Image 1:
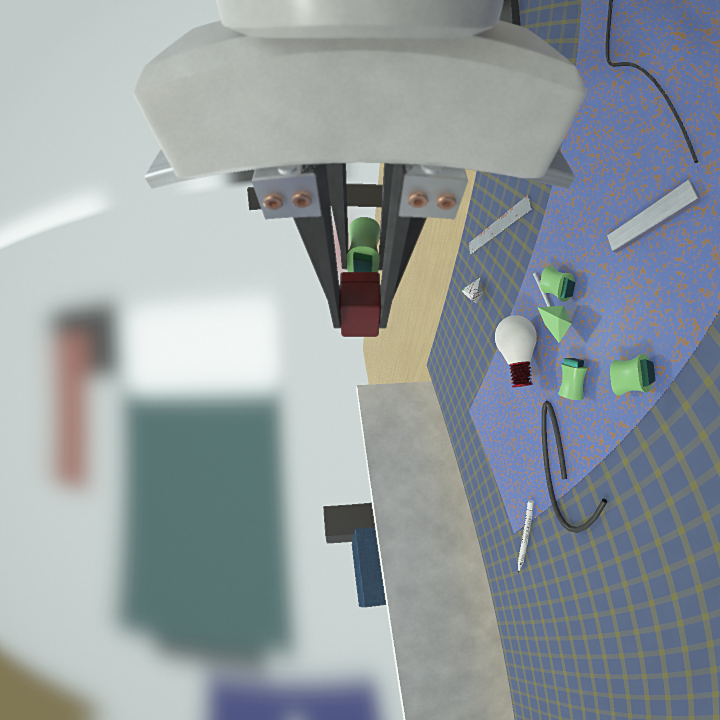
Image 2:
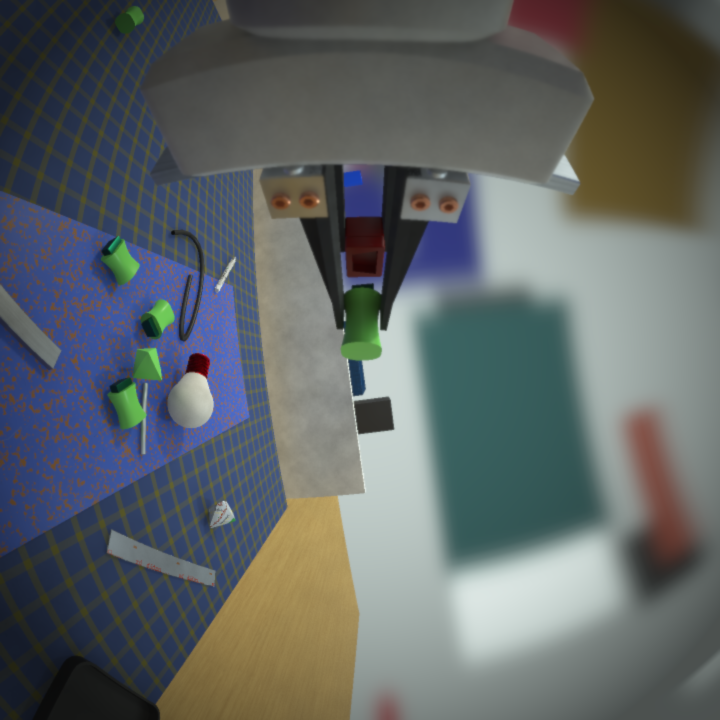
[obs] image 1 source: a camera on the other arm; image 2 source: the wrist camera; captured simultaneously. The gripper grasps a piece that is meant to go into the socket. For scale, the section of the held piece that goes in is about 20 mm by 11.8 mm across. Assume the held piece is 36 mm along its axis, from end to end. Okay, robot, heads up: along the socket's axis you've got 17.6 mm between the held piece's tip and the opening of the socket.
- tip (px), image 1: [362, 270]
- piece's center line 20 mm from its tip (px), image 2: [361, 324]
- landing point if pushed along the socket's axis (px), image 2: [361, 266]
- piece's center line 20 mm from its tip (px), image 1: [363, 248]
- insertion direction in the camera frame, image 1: [0.00, 0.90, -0.44]
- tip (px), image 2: [362, 291]
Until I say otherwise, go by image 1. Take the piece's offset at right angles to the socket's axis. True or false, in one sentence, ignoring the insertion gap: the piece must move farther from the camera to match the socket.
False, it must not move farther from the camera.
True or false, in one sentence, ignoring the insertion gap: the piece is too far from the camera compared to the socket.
True, it is too far from the camera.
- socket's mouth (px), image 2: [364, 263]
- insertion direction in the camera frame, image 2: [-0.02, -0.95, 0.32]
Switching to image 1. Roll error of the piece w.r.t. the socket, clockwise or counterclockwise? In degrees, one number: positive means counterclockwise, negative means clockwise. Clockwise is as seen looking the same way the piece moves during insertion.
0.3
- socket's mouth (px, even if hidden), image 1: [359, 288]
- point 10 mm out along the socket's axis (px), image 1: [359, 276]
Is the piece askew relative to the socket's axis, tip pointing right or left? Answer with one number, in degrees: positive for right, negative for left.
-2.5
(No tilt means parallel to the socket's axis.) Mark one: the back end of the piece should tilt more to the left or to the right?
left
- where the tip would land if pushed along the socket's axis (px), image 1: [362, 292]
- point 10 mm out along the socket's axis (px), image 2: [365, 277]
